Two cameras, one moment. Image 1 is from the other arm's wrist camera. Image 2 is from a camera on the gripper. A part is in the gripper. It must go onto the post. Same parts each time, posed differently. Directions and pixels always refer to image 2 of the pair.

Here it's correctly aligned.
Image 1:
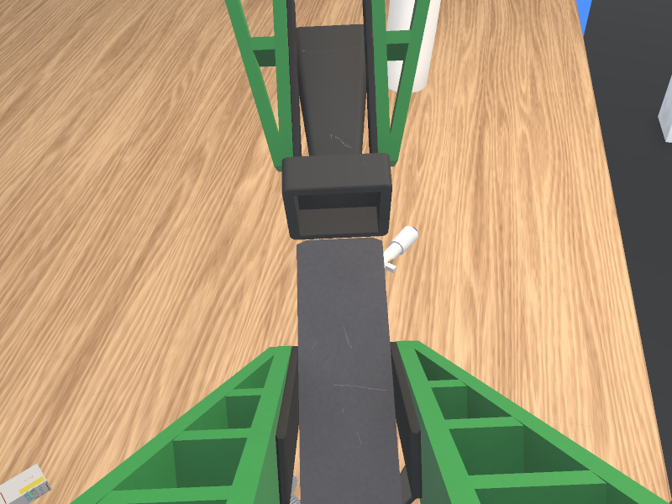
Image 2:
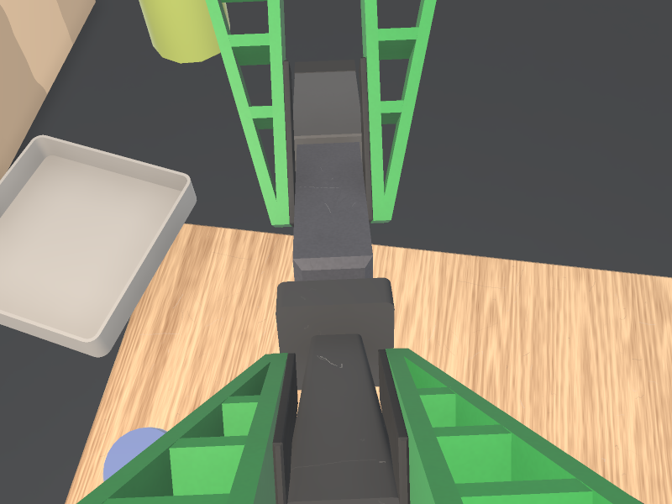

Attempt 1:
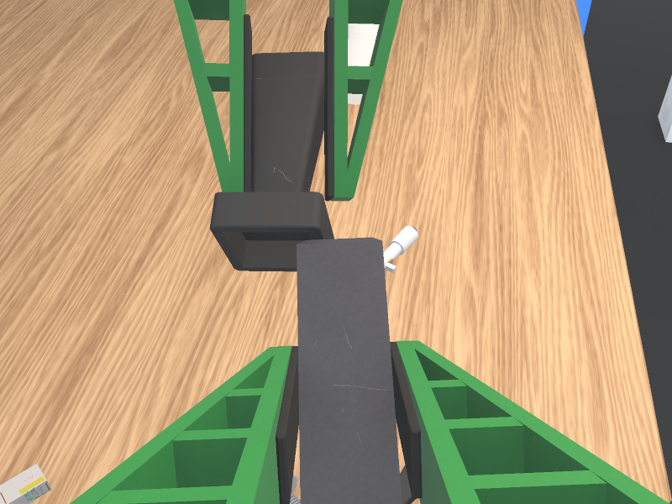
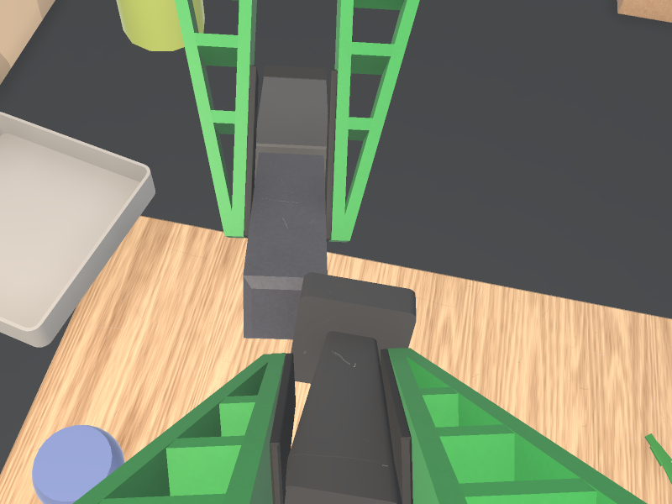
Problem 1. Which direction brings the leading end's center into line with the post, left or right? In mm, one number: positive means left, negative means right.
+15
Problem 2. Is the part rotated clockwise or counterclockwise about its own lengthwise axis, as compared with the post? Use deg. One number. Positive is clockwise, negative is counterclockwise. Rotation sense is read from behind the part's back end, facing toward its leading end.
+5
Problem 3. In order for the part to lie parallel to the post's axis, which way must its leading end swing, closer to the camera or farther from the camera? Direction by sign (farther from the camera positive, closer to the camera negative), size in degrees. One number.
-2
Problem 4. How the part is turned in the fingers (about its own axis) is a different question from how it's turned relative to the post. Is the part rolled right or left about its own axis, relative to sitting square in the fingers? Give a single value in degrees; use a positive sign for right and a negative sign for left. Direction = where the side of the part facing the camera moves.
+11
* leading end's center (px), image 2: [351, 322]
